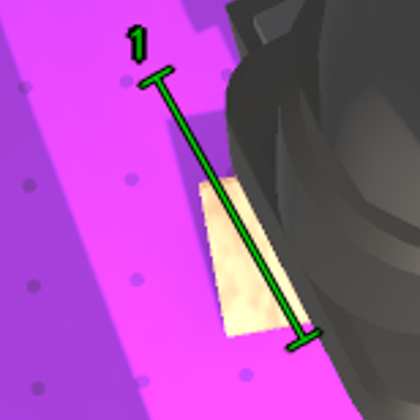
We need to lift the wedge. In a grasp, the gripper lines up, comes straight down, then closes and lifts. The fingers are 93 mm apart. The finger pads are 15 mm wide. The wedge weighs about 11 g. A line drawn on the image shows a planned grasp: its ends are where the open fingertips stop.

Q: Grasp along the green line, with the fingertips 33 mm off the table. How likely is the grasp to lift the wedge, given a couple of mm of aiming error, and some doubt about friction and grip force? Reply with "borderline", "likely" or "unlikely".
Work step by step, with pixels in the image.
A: Open fingertips: (156, 77) and (304, 340)
Way in: clear.
Between the pads: nothing. They close 8 mm short of it.
Answer: unlikely
